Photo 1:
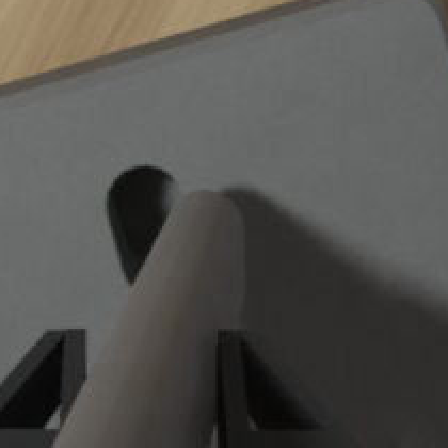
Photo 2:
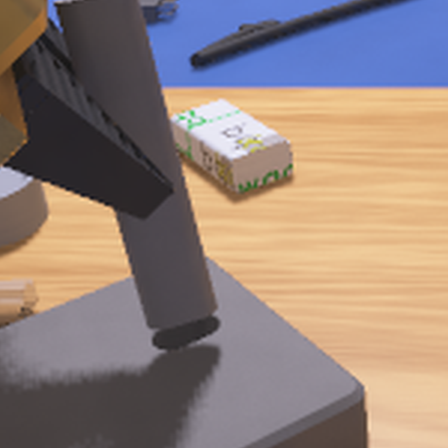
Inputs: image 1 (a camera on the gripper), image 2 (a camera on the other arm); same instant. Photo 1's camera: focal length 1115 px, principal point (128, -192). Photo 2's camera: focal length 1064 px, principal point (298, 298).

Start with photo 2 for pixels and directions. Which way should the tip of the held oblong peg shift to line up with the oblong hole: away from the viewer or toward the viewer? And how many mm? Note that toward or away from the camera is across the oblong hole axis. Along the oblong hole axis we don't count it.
away, 6.4 mm
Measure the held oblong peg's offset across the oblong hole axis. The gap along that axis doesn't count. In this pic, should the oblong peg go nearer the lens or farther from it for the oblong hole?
Farther
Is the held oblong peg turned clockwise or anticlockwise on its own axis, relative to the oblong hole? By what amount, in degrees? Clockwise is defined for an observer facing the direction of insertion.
clockwise, 16°
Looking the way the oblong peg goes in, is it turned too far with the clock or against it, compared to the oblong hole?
With it
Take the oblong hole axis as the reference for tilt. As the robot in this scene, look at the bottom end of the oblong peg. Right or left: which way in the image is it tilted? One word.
right
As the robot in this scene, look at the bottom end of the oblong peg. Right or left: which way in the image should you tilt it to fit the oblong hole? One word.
left
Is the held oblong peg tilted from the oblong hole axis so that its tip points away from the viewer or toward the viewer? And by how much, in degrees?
toward, 11°
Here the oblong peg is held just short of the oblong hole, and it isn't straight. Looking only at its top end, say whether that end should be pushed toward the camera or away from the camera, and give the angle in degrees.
Toward the camera, 11°
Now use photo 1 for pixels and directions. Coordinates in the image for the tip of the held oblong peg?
(205, 258)
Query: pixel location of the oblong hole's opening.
(152, 232)
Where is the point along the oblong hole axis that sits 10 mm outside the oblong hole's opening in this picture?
(154, 254)
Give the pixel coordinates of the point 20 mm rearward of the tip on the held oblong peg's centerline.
(182, 323)
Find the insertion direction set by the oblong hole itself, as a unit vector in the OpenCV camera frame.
[0.00, 0.10, 0.99]
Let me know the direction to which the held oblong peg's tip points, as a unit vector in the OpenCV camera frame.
[0.19, 0.05, 0.98]
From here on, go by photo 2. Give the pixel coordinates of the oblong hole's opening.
(185, 331)
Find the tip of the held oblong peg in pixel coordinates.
(182, 315)
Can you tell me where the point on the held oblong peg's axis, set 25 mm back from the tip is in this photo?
(155, 215)
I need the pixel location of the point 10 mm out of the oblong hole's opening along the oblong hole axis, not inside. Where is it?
(179, 296)
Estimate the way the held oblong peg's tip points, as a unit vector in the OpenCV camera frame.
[0.20, 0.90, 0.40]
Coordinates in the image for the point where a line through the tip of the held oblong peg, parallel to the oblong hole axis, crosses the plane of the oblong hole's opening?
(188, 346)
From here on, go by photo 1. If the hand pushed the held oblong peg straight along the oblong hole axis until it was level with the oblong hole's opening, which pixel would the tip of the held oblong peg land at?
(201, 238)
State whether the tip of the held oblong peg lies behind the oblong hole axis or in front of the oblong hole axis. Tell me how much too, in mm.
behind, 1.8 mm
